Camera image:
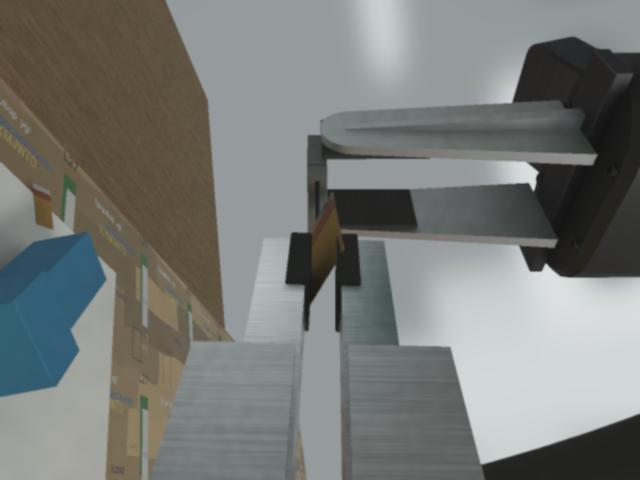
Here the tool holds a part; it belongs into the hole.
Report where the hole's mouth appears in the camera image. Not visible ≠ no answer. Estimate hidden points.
(317, 210)
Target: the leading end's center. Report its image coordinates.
(316, 221)
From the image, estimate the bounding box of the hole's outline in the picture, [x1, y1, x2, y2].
[315, 181, 319, 236]
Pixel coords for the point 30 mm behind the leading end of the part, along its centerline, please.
(323, 274)
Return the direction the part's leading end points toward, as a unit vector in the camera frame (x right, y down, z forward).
[-0.09, -0.54, 0.84]
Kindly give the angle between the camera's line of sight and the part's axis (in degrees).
31°
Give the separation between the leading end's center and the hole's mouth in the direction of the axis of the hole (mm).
3.6 mm
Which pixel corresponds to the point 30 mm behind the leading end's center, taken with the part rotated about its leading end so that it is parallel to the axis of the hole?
(316, 289)
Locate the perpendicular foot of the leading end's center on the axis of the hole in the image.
(317, 217)
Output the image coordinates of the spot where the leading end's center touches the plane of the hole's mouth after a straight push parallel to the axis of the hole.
(316, 214)
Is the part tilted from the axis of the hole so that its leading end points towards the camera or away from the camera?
Away
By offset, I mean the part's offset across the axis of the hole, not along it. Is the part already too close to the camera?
No
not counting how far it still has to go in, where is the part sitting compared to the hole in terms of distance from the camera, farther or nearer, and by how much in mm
farther, 1.9 mm
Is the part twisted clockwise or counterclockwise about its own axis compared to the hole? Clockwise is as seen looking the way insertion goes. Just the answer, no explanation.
Clockwise
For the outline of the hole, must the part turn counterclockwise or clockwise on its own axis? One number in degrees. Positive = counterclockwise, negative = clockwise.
26
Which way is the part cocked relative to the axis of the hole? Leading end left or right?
Left
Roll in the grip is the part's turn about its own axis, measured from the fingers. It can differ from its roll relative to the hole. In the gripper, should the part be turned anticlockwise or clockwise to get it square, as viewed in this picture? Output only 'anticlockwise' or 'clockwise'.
anticlockwise
